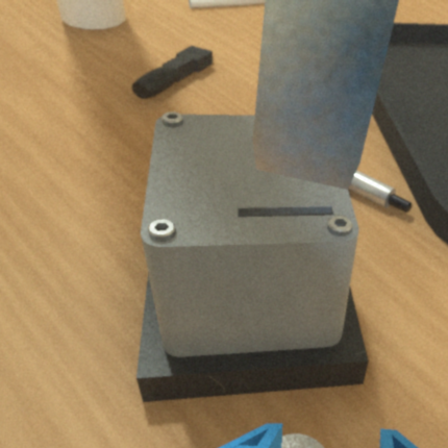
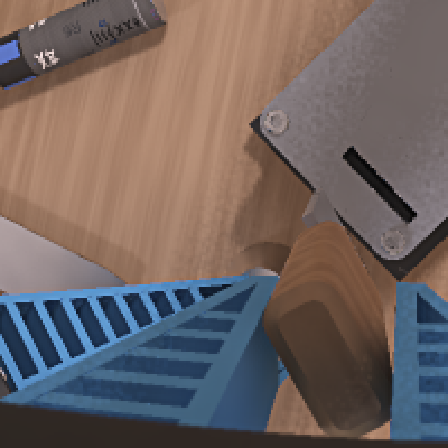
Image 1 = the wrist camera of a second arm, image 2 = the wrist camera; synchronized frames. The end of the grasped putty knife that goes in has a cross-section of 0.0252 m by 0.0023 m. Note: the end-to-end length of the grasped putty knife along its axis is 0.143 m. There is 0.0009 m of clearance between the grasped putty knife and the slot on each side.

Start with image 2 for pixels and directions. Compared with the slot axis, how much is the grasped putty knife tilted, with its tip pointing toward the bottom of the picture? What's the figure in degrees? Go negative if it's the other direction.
-2
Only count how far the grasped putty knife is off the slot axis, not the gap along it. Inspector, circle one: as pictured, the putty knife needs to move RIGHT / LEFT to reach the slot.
Right
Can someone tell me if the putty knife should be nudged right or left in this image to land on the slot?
It should be nudged right.
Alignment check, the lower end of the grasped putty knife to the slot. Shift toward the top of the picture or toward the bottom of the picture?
up
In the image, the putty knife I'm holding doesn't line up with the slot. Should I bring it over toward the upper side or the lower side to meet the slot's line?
upper
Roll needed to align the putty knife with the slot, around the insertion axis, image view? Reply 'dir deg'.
ccw 16
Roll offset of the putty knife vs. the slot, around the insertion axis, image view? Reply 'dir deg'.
cw 16
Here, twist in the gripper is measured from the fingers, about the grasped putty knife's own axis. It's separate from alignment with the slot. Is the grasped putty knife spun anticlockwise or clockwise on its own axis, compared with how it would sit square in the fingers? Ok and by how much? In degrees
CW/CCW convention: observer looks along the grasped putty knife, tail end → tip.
31 degrees anticlockwise
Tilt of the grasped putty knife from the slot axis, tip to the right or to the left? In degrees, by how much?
5 degrees left
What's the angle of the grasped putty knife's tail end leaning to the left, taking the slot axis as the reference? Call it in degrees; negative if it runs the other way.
-5
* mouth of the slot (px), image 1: x=286, y=211
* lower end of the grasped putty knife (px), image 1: x=302, y=178
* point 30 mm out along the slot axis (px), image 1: x=290, y=114
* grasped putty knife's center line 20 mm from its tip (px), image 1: x=315, y=99
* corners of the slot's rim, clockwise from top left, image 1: x=237, y=207, x=331, y=205, x=334, y=214, x=238, y=216
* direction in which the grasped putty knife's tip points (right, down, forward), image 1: [-0.19, 0.73, 0.66]
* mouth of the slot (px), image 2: x=379, y=185
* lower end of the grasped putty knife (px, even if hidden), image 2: x=342, y=229
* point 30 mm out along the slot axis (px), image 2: x=372, y=189
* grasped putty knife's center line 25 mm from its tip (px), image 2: x=341, y=241
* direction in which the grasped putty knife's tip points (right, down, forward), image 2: [-0.01, 0.09, 1.00]
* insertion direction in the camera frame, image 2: [0.08, 0.13, 0.99]
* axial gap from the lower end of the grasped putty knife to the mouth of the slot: 20.6 mm
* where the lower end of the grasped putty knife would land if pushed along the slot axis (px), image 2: x=349, y=223
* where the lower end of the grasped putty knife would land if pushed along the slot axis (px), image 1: x=298, y=242
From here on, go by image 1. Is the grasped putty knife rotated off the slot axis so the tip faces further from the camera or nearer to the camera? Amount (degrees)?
3 degrees nearer
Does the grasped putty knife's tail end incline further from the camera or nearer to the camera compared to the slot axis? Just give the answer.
further
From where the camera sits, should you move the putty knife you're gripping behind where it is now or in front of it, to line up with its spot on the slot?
Behind
